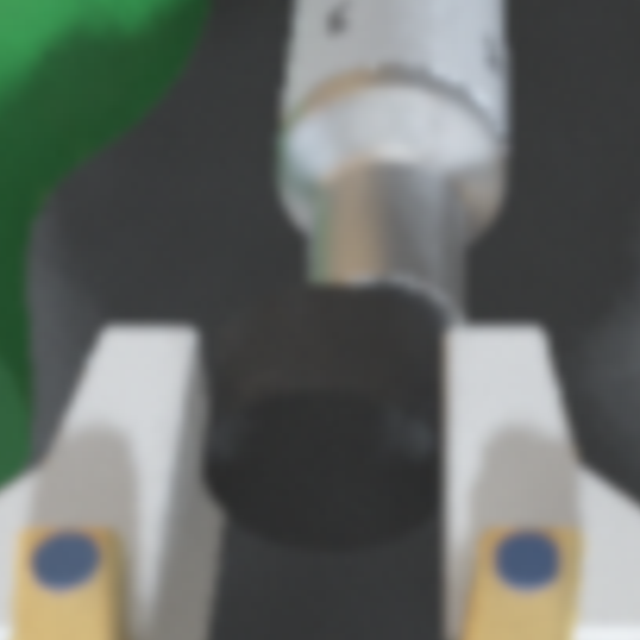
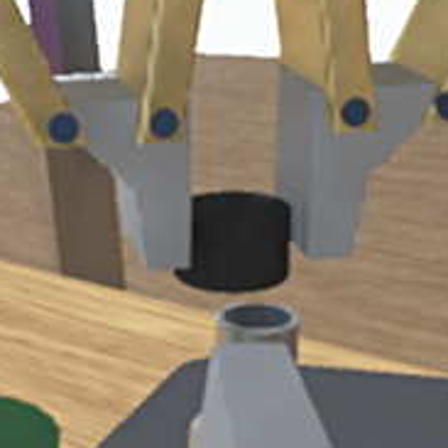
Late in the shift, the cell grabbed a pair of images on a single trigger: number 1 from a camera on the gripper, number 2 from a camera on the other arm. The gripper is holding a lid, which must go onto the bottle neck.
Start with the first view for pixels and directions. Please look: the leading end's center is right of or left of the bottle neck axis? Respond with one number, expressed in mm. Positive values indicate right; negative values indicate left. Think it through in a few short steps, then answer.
Leading end at [334, 365], bottle neck at [384, 337]
Gap along the axis ≈ 6.5 mm
Pushed straight on, it lands at [338, 309]
Its miss has a component of 47.5 px left
Scale that way ≈ 11.75 px/mm
Offset = 47.5 / 11.75 = 4.0 mm
So: -4.0
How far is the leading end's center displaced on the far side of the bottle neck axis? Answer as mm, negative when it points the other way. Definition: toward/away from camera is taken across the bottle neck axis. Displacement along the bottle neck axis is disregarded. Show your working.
The first view: leading end at [334, 365], bottle neck at [384, 337]
The second view: leading end at [231, 274], bottle neck at [257, 316]
Let g be the gap along the axis, d the offset away from the first view's camera, and s the offset to the right in the first view
s ≈ -4.0 mm
In the first view it looks 2.5 mm out along the axis: 0.7 g + 0.71 d + 0.01 s = 2.5
In the second view it looks 6.9 mm out along the axis: 0.93 g - 0.36 d + 0.07 s = 6.9
Solving: g = 6.6 mm, d = -2.9 mm
So: -2.9
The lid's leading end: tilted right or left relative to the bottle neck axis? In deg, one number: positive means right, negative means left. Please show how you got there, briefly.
Leading end at [334, 365]
10 mm back along its center line: [326, 458]
If it were straight, that would be at [326, 458]
The difference has a component of 0.2 px left
At about 13.0 px/mm, that's 0.2 / 13.0 = 0.0 mm
Its tail end leans asin(0.0 / 10) = 0° that way
So: 0
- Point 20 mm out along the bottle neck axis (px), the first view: [375, 520]
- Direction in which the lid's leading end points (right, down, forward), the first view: [0.00, -0.68, 0.73]
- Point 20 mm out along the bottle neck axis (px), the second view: [260, 200]
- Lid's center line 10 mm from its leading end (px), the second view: [232, 217]
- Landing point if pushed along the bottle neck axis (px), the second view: [230, 310]
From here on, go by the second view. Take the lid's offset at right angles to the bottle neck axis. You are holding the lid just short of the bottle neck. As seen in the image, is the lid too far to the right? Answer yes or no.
No
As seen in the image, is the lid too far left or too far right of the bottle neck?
Too far left
